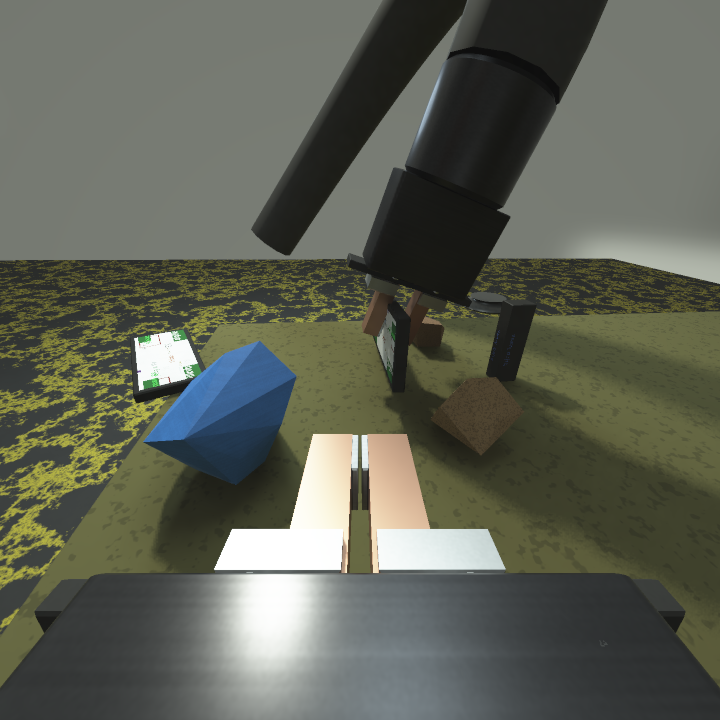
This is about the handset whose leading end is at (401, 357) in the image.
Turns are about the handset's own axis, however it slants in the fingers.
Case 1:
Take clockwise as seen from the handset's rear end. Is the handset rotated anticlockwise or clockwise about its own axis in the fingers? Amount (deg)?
clockwise, 18 degrees

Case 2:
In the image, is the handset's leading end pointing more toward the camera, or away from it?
toward

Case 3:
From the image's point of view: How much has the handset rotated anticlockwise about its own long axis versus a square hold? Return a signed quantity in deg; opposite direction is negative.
18
